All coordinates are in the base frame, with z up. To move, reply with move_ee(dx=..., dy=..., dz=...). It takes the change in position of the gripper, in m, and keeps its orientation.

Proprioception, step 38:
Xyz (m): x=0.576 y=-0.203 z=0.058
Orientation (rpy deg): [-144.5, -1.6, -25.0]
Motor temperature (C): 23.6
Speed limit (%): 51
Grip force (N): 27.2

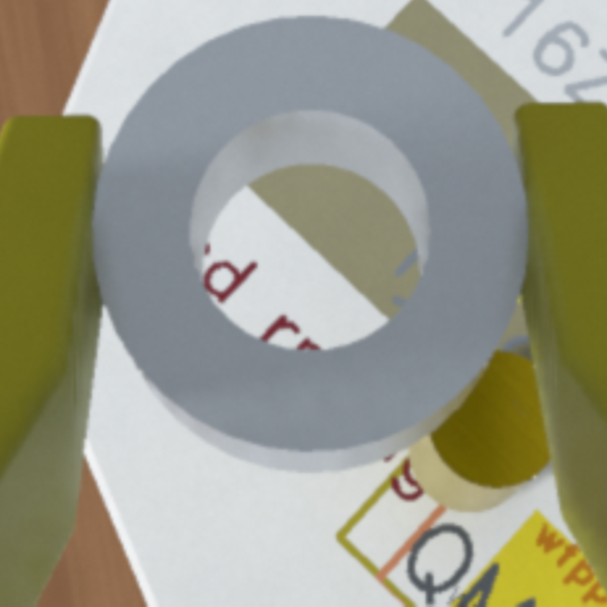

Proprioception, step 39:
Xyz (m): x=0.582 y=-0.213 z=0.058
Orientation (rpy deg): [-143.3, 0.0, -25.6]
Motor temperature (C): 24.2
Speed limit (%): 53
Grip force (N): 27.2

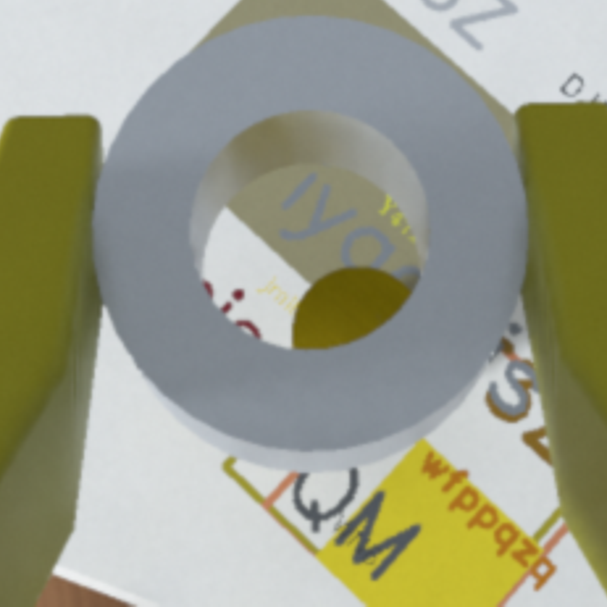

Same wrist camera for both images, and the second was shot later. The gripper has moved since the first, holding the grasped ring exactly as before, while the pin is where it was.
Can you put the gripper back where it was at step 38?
move_ee(dx=-0.006, dy=0.010, dz=0.000)
